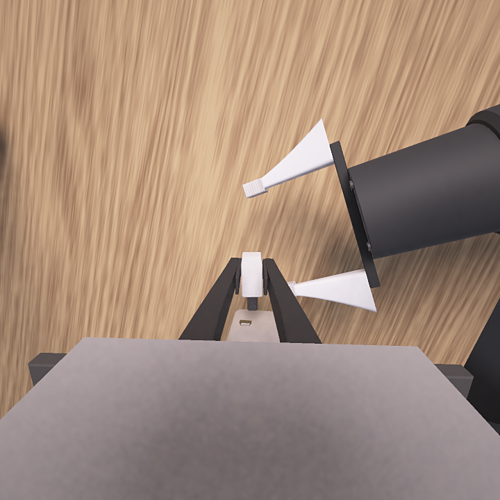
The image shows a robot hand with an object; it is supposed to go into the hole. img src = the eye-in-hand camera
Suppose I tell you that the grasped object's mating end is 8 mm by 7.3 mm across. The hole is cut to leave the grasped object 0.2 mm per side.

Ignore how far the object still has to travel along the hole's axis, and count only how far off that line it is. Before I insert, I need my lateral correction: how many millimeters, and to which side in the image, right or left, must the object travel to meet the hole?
4.9 mm, left
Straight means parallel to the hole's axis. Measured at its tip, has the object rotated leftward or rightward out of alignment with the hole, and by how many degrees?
Rightward, 3°
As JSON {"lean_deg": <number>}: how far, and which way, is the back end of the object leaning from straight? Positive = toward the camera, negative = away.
{"lean_deg": 4}
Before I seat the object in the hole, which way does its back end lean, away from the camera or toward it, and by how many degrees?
Toward the camera, by 4 degrees.
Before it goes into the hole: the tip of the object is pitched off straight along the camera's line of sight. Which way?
Away from the lens
